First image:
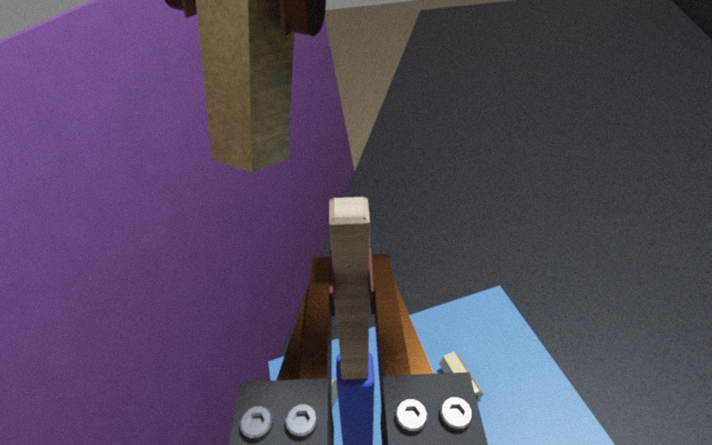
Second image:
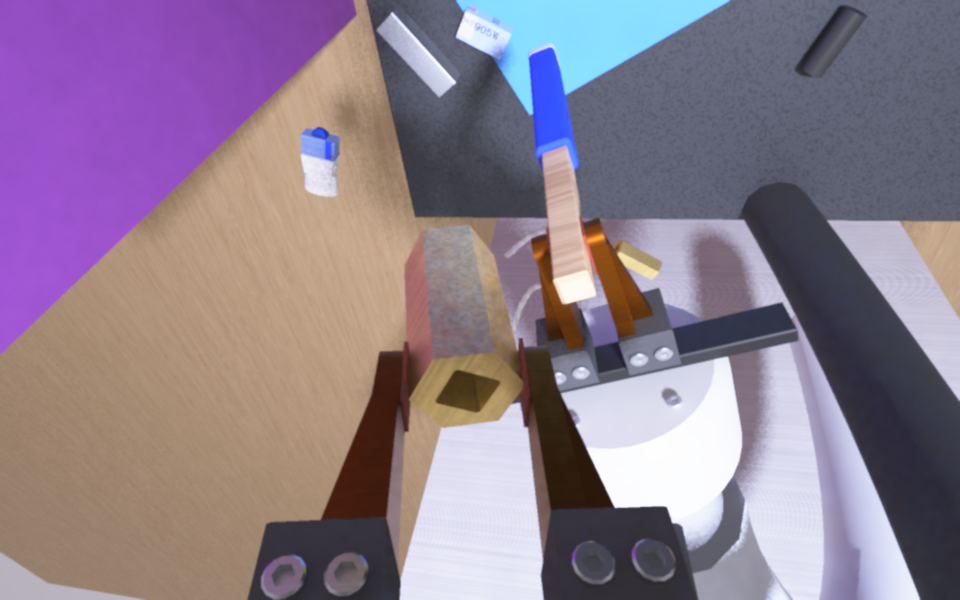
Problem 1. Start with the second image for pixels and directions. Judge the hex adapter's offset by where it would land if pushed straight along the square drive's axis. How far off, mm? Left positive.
32.8 mm
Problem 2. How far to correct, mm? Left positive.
-32.8 mm
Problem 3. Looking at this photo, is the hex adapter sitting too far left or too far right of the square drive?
It's sitting too far left.
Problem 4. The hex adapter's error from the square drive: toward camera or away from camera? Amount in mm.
Toward camera, 13.3 mm.
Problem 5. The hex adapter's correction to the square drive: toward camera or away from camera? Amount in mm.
Away from camera, 13.3 mm.
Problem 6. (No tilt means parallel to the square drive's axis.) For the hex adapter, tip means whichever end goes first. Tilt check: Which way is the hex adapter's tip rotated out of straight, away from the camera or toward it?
The tip is rotated 2° away from the camera.
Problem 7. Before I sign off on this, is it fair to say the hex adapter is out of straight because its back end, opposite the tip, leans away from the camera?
No
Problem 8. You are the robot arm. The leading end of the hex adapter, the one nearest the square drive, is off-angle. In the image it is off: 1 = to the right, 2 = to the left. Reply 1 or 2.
2
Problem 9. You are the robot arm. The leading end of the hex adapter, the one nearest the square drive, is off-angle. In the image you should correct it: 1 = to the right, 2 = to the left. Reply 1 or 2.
1
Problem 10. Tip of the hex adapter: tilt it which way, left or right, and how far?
9° to the right
